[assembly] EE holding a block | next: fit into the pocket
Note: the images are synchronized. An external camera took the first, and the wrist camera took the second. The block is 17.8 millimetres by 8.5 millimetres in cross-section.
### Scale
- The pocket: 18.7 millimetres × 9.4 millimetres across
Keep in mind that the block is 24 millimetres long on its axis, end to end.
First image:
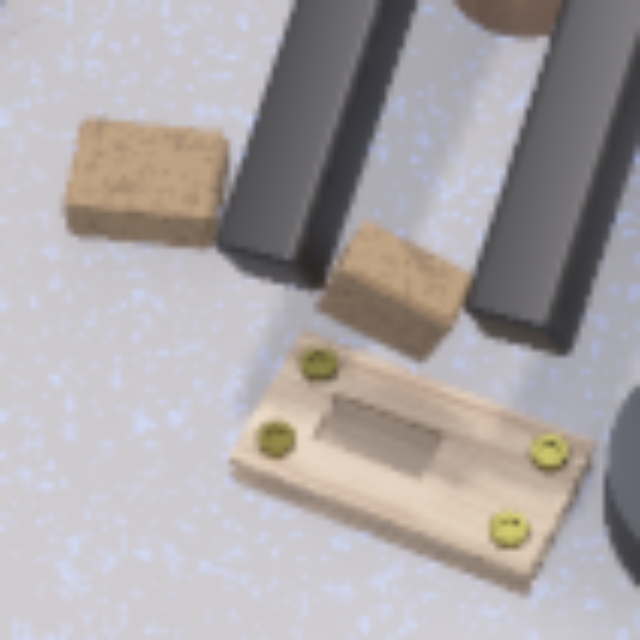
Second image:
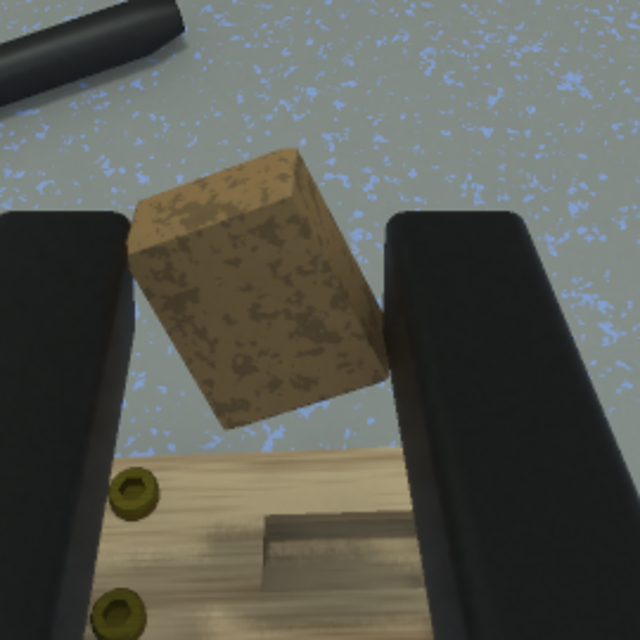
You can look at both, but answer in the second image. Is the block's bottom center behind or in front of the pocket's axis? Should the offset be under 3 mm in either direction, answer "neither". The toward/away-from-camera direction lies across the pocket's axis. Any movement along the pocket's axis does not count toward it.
neither

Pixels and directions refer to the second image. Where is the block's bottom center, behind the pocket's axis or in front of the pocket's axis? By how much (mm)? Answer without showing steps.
0 mm

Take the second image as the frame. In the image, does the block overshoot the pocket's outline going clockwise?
No.

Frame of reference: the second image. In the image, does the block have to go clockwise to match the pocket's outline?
Yes.

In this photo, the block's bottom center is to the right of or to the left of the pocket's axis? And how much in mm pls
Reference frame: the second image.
0 mm

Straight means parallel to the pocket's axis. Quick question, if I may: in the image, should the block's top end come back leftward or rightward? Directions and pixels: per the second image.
It should come back 16° rightward.

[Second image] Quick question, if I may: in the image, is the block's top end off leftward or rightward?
It is off 16° leftward.

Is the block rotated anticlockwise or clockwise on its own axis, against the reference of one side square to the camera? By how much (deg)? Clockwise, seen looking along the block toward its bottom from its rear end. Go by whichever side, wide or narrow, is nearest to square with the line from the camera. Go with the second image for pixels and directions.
22 degrees clockwise

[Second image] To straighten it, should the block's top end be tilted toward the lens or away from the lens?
Toward the lens, 18 degrees.

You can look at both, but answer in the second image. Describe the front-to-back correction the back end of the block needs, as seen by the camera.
Leaning toward the camera
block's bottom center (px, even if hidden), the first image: (378, 313)
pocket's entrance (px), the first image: (378, 435)
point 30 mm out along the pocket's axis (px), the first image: (377, 324)
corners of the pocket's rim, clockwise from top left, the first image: (336, 391), (446, 433), (420, 480), (310, 437)
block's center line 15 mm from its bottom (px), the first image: (397, 288)
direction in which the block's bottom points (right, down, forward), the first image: [-0.19, 0.18, 0.97]
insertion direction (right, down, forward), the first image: [0.00, 0.52, 0.85]
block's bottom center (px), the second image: (311, 382)
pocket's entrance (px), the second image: (343, 550)
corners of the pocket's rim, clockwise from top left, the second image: (264, 515), (422, 509), (426, 588), (261, 592)
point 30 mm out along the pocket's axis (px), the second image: (315, 395)
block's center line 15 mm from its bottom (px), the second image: (247, 268)
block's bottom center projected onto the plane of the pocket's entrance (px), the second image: (341, 552)
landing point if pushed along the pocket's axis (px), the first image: (380, 435)
